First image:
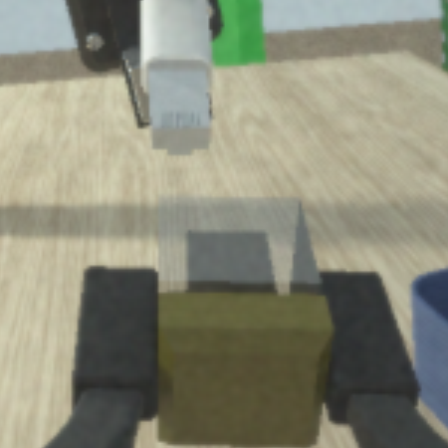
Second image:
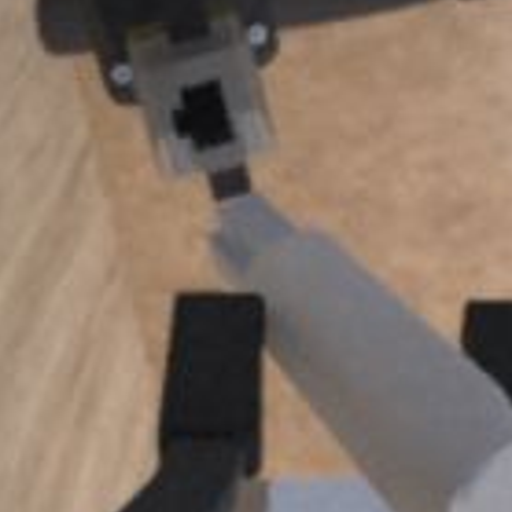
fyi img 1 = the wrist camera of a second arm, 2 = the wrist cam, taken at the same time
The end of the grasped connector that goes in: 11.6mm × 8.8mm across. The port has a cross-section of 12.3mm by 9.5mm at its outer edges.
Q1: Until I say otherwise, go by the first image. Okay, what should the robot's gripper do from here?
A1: Swing the grasped connector's back end 16 degrees away from the viewer, pivoting on its tip. Shift the grasped connector 6.3 mm to the right and 0.9 mm away from the viewer. Then push it straight in.
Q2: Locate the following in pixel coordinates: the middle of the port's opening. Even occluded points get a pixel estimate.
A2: (225, 249)
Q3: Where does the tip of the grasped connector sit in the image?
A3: (180, 139)
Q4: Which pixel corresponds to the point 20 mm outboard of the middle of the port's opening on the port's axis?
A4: (216, 165)
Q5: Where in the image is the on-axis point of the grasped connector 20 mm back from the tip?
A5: (176, 61)
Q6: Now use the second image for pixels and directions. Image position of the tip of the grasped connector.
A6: (243, 233)
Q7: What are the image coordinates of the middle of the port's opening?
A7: (207, 115)
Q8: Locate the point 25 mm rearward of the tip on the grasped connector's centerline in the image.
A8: (332, 329)
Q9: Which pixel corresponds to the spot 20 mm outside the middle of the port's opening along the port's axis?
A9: (224, 171)
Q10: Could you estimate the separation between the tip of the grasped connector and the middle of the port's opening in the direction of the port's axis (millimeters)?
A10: 27.2
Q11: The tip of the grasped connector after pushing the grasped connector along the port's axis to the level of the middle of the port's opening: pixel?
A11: (217, 147)
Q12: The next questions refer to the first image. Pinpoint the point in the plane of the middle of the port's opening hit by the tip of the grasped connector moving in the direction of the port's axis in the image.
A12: (185, 247)
